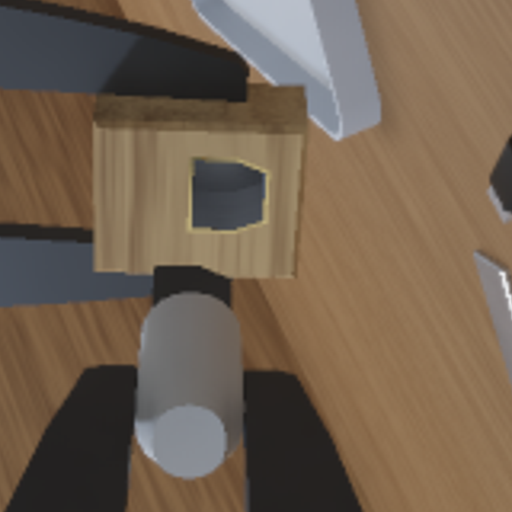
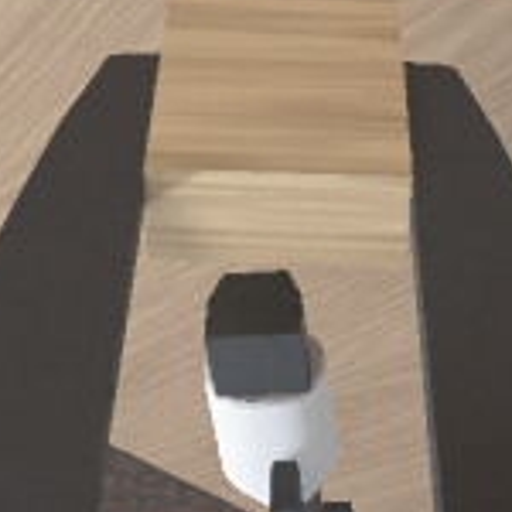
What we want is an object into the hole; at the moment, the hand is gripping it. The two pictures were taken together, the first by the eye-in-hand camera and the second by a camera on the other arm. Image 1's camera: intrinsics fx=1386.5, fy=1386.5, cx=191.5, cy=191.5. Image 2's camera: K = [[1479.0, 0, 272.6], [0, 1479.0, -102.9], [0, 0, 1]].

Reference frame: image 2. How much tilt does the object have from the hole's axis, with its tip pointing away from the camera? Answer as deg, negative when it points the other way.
-0.3
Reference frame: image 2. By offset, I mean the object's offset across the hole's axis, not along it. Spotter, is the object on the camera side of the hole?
Yes
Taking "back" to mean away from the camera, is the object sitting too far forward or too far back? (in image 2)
too far forward
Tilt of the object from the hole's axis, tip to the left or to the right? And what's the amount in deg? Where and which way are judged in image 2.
Left, 8.1°
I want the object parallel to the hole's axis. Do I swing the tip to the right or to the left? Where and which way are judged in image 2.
Right
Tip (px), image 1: (191, 303)
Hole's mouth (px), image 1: (228, 196)
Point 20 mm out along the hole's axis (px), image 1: (228, 262)
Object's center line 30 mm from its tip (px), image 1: (189, 405)
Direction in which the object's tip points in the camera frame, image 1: [0.01, -0.41, 0.91]
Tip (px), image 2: (253, 302)
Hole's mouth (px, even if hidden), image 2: (293, 143)
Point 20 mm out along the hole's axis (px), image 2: (289, 249)
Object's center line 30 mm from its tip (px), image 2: (278, 439)
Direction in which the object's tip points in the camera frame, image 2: [-0.12, -0.85, -0.52]
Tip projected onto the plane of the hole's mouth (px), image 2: (256, 171)
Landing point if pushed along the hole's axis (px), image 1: (194, 218)
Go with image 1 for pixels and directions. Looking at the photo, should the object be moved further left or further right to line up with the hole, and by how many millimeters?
Further right, 5.9 mm
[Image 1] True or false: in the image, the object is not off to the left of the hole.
False
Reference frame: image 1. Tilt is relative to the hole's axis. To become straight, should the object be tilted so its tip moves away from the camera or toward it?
It should be tilted so its tip moves toward the camera.
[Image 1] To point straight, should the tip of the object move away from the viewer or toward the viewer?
toward
